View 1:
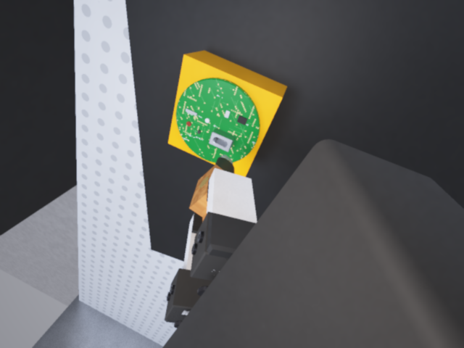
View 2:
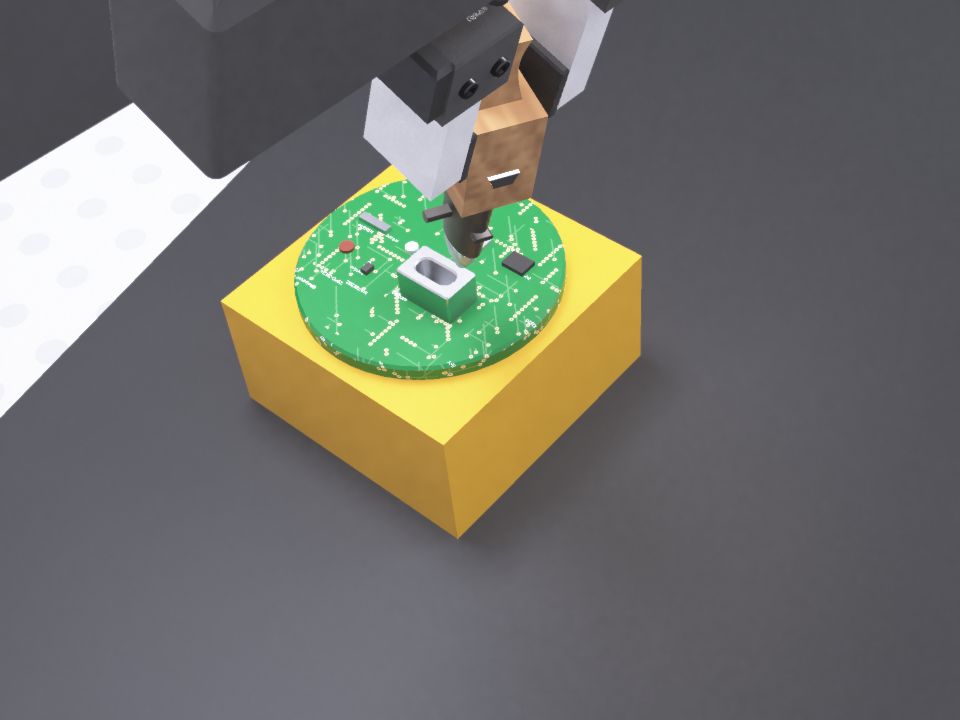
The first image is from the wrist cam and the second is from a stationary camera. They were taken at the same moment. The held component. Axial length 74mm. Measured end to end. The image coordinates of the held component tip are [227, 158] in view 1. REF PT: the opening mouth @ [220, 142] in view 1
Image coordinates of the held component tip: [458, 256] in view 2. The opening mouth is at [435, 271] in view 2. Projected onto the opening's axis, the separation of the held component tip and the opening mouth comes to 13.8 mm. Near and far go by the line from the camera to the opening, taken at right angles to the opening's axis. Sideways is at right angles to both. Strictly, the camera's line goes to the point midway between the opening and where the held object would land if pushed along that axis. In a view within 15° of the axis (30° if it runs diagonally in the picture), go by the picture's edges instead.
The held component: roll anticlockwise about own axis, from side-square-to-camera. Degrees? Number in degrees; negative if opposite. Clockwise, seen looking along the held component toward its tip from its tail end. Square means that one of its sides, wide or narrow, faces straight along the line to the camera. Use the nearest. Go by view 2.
31.0
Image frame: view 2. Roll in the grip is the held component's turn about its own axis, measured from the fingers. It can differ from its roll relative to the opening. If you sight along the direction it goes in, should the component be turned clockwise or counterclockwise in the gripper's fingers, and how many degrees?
Counterclockwise, 20.6 degrees
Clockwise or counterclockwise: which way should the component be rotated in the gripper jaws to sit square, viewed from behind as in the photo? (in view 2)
Counterclockwise
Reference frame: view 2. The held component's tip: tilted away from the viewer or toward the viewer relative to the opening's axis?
Away
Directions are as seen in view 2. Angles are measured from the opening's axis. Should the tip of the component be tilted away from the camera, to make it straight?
No
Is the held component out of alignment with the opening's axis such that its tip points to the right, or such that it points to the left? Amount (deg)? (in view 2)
Left, 9.7°
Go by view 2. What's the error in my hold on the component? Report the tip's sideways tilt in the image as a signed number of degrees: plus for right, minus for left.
-9.7°
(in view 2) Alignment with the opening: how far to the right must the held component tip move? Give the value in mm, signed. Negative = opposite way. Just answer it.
-6.2
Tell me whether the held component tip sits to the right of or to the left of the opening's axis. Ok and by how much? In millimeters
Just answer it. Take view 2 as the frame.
Right, 6.2 mm
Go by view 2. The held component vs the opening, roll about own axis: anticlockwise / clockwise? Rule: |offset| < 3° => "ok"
Clockwise
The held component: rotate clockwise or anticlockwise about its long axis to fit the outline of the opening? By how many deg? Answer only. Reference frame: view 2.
Anticlockwise, 24.5°
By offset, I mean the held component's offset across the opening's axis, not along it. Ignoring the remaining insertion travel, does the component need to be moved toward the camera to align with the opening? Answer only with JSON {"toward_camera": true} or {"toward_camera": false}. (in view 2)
{"toward_camera": false}
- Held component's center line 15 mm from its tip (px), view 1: [225, 169]
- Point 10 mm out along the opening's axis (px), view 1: [215, 147]
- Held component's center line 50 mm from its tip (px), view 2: [480, 109]
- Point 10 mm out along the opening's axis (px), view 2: [431, 242]
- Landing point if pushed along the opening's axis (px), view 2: [463, 295]
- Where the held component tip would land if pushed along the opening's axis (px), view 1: [232, 150]
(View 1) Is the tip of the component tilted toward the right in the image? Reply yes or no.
no
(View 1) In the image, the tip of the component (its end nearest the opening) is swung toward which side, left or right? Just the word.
left
